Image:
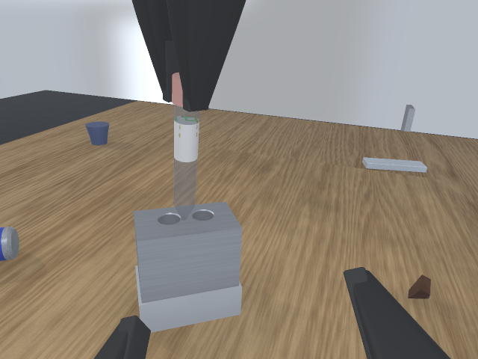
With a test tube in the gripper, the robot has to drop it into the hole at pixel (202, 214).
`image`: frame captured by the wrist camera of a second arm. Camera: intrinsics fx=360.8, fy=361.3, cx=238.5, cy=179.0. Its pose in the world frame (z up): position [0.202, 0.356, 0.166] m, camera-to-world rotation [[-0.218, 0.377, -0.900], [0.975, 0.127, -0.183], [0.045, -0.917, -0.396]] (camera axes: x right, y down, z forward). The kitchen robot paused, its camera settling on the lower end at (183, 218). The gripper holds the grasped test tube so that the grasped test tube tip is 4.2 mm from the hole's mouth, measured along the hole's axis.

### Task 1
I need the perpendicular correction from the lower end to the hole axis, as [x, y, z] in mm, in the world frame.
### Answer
[-14.4, 6.4, 0.0]
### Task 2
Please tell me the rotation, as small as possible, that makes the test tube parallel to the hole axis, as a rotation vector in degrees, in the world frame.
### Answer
[5, -7, 0]
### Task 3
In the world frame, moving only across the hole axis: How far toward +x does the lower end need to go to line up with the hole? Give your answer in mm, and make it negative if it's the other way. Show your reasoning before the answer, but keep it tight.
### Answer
Move to the right ≈ 10.8 mm, along [-0.33, 0.94, 0.00]
Move away from the viewer ≈ 11.4 mm, along [-0.94, -0.33, 0.00]
x: 10.8 × -0.33 + 11.4 × -0.94 = -14.3 mm
=> -14.3
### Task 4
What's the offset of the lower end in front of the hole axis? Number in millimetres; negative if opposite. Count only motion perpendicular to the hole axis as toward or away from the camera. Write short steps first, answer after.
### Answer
Lower end at (183, 218), hole at (202, 214)
Gap along the axis ≈ 4.2 mm
Pushed straight in, it lands at (184, 225)
Its miss has a component of 9.9 px toward the viewer
Scale that way ≈ 0.87 px/mm
Offset = 9.9 / 0.87 = 11.4 mm
=> 11.4
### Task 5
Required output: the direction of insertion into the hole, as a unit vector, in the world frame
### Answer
[0.00, 0.00, -1.00]
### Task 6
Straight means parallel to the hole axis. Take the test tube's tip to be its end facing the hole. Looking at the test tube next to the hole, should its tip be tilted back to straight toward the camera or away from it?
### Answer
Its tip should be tilted back toward the camera.
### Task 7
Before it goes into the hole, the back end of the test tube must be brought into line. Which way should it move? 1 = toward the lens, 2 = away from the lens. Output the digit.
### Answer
2
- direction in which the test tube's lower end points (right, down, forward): [-0.10, 0.85, 0.52]
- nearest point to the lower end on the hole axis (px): (202, 208)
